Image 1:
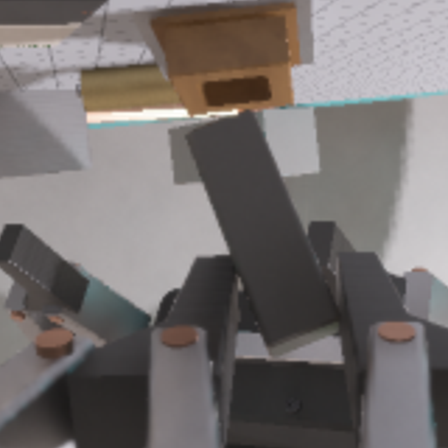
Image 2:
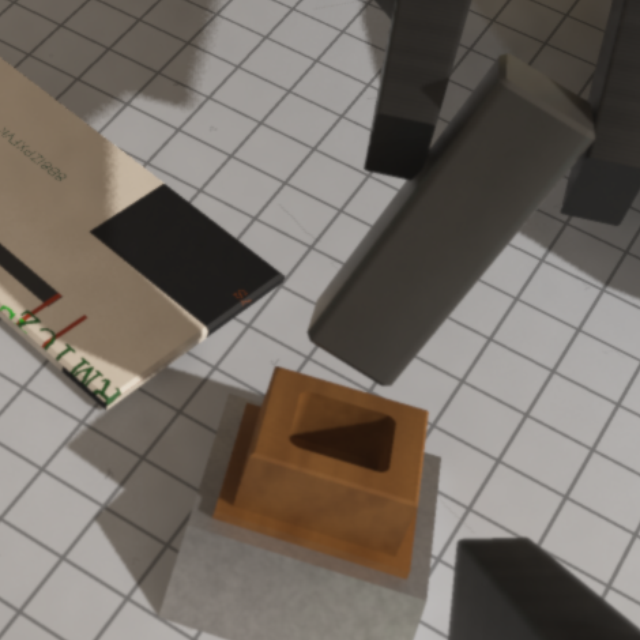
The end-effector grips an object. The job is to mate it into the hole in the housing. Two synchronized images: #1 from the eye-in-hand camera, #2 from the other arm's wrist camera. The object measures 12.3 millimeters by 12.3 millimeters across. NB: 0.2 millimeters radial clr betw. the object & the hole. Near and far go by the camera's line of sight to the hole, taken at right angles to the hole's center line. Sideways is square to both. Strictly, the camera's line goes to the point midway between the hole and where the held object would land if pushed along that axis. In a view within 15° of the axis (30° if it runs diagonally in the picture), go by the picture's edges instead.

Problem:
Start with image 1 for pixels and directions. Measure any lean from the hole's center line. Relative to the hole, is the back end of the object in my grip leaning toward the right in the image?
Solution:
Yes

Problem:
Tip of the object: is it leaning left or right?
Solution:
Left.

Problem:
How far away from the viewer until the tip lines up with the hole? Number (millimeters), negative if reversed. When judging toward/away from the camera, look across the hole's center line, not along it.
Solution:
5.0

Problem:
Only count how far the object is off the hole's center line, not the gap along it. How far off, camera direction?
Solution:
5.0 mm too close to the camera.

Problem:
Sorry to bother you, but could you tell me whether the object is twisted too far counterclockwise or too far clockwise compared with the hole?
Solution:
Clockwise

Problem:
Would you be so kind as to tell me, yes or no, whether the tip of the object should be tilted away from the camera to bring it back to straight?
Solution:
No

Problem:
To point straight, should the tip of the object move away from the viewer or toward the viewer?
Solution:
toward

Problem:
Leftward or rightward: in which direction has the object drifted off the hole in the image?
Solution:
Leftward

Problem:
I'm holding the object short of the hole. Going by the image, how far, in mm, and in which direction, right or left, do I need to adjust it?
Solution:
2.9 mm, right
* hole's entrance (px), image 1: (235, 92)
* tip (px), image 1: (221, 133)
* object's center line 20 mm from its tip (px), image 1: (264, 237)
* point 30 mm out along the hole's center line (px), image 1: (249, 256)
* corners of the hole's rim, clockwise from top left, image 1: (194, 83), (267, 75), (272, 100), (205, 107)
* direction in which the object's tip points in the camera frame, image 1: [-0.37, -0.87, 0.32]
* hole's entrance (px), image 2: (343, 430)
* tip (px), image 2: (350, 344)
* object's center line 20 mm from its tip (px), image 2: (449, 219)
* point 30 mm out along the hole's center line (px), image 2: (423, 227)
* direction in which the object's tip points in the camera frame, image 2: [-0.42, 0.70, 0.58]
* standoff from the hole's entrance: 9.2 mm
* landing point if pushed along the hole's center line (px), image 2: (329, 402)
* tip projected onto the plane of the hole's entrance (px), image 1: (217, 82)

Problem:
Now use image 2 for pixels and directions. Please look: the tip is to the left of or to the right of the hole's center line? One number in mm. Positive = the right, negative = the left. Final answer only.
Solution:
-2.9

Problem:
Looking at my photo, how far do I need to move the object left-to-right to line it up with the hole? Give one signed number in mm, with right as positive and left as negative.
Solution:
+2.9 mm
